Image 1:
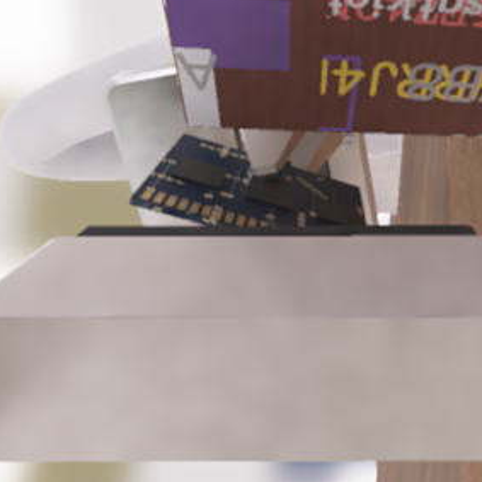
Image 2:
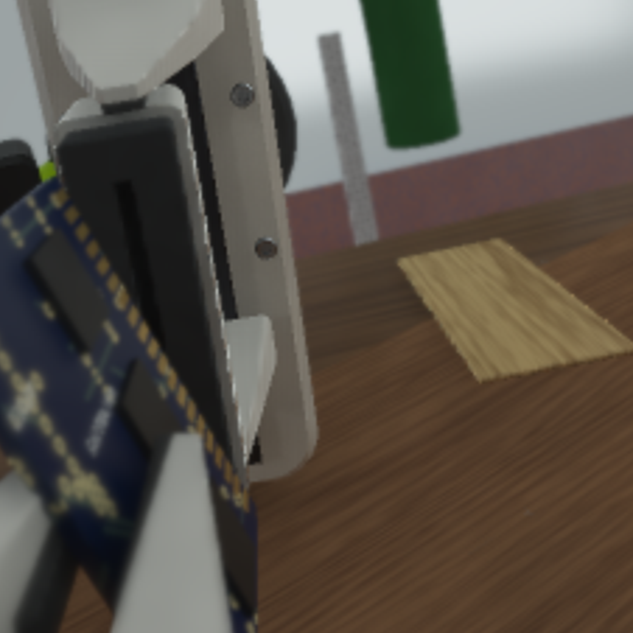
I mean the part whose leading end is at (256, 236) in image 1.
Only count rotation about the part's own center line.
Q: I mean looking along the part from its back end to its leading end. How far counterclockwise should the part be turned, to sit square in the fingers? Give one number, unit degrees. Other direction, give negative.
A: -29.4
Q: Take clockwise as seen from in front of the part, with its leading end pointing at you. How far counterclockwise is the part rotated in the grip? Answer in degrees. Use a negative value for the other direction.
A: -29.4
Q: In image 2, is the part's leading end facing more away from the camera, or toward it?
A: Away
